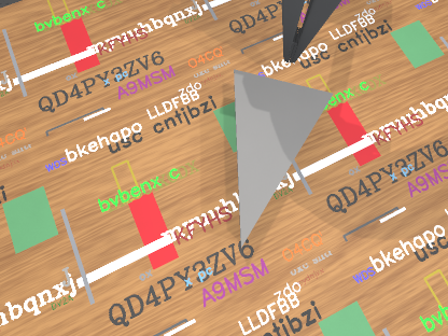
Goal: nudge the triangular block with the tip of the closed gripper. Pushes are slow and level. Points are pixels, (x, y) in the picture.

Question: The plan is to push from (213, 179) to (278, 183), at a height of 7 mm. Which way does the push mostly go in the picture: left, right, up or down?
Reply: right

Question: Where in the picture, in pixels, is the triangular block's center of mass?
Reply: (267, 141)

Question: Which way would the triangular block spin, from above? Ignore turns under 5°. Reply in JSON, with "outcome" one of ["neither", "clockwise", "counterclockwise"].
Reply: {"outcome": "counterclockwise"}
